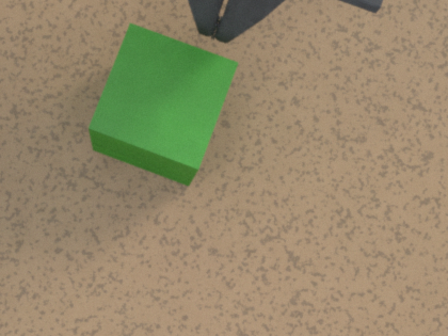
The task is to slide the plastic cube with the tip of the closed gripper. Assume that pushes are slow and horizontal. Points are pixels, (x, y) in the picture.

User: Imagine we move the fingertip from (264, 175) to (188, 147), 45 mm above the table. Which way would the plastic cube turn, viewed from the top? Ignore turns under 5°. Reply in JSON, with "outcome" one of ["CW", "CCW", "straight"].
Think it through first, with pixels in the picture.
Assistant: In the picture, it goes mostly left.
The center of mass is at (161, 109). Projected to the push's height, it's at (163, 99).
The push's line passes below the center of mass.
Pushing left, below the center of mass, turns it clockwise.
Answer: {"outcome": "CW"}
